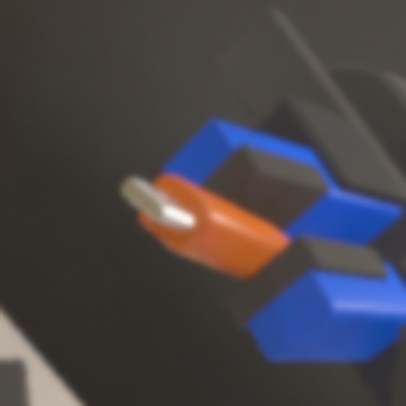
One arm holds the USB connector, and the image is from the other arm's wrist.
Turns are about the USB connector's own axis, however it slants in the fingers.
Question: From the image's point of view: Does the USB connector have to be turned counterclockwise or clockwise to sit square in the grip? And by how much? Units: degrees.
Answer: Clockwise, 19°
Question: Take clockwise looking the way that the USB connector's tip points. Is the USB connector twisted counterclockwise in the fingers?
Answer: No
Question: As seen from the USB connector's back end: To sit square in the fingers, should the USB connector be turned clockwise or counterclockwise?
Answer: Counterclockwise
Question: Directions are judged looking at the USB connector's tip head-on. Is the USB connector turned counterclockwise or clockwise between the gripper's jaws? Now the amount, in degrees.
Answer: Counterclockwise, 19°
